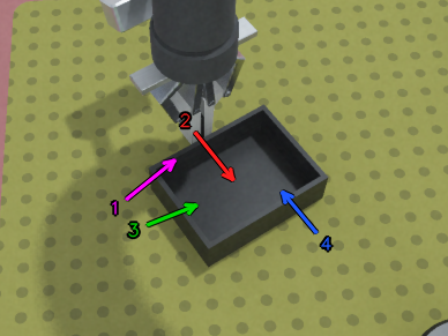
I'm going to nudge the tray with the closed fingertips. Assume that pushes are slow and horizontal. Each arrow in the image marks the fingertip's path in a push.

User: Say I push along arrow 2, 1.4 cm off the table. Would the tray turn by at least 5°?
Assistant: No
